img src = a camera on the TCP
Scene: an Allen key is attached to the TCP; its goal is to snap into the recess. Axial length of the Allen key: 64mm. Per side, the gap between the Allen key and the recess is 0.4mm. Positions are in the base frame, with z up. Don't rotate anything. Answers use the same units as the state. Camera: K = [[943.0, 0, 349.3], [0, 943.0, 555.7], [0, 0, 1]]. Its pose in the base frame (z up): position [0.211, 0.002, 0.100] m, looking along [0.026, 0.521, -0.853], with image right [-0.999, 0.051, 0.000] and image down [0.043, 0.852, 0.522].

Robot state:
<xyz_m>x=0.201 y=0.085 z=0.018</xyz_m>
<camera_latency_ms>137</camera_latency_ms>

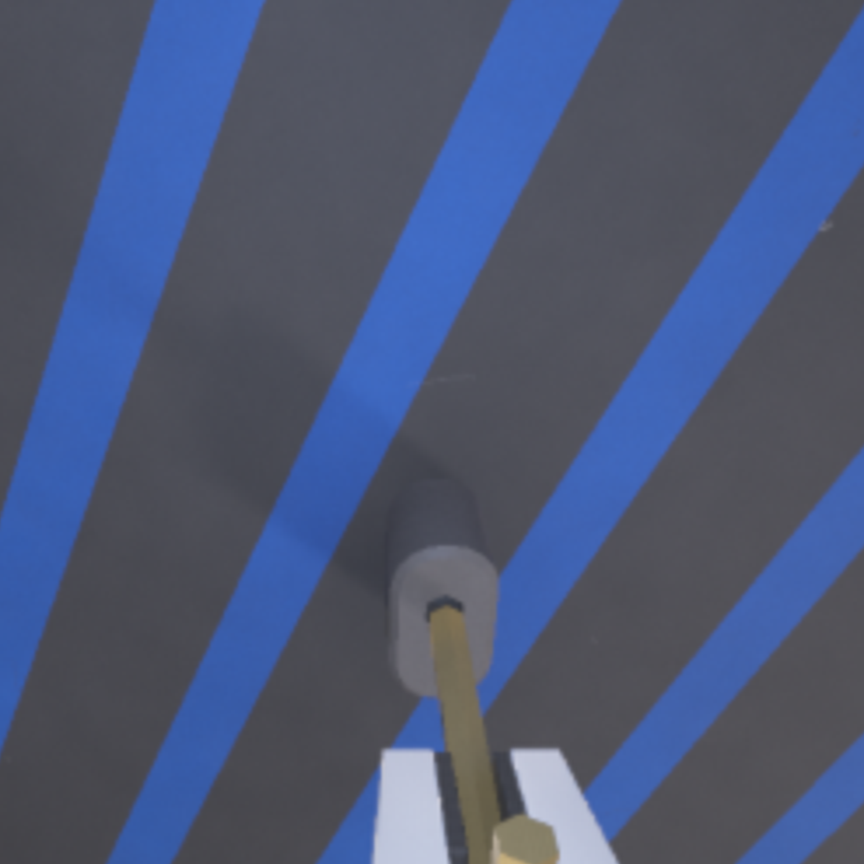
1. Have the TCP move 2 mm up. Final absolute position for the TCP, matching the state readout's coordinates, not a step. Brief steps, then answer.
Now at x=0.201 y=0.085 z=0.018
Move by x=0.000 y=0.000 z=0.002
x: 0.201 + 0.000 = 0.201
y: 0.085 + 0.000 = 0.085
z: 0.018 + 0.002 = 0.020
So: x=0.201 y=0.085 z=0.020

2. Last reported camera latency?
137 ms

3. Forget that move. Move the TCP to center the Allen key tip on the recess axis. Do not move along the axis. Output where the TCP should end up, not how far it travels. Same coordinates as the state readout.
x=0.201 y=0.085 z=0.018
